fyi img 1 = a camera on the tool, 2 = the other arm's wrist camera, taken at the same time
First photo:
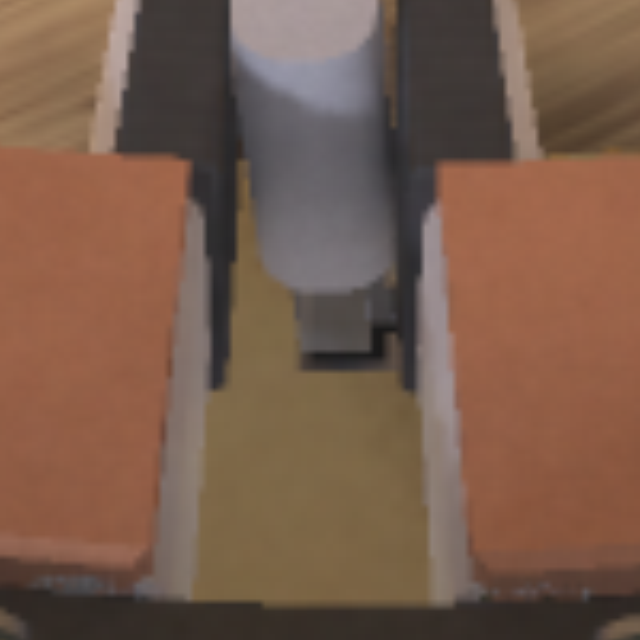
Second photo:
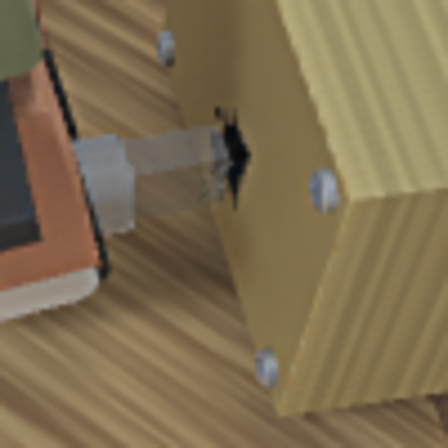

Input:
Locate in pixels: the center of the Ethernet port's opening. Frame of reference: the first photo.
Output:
(348, 309)
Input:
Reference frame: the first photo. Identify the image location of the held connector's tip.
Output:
(336, 305)
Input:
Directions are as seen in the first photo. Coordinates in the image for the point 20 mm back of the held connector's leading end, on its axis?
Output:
(324, 198)
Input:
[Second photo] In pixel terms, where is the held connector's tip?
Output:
(221, 163)
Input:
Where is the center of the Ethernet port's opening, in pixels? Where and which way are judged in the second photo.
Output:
(234, 158)
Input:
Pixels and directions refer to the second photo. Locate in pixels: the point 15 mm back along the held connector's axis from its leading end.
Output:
(124, 181)
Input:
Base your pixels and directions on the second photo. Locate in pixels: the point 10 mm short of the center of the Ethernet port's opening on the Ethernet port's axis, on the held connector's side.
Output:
(170, 167)
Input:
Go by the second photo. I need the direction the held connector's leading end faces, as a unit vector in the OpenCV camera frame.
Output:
[0.98, -0.18, 0.08]
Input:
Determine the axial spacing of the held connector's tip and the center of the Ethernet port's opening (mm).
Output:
3
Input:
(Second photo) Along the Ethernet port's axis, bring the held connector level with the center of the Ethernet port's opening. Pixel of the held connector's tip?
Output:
(237, 161)
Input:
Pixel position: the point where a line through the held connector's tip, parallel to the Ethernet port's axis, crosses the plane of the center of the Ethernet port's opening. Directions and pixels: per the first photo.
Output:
(336, 316)
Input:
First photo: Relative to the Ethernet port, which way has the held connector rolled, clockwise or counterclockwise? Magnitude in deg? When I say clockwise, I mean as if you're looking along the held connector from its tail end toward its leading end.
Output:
0°
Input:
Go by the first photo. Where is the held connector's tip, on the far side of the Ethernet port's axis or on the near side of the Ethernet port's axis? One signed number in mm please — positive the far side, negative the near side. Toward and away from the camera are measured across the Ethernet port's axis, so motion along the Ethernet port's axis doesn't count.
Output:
-1
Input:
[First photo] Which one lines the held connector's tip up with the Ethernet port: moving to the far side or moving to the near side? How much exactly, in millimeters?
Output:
1 mm to the far side
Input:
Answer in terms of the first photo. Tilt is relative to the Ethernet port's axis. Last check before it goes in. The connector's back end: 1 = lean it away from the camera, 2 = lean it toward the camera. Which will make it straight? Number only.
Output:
2
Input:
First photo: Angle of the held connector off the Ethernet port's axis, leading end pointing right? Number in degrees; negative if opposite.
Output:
2
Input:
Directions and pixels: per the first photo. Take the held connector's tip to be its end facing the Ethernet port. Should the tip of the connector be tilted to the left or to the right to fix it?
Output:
The tip should be tilted to the left.
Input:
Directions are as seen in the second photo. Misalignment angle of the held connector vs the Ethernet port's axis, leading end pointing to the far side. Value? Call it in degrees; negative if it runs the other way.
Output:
-1
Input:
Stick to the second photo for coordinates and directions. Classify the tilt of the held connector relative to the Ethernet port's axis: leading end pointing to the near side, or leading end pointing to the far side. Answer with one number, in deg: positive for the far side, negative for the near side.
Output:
-1
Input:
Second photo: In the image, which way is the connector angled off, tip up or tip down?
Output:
Tip up
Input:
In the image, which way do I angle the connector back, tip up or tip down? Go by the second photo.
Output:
Tip down
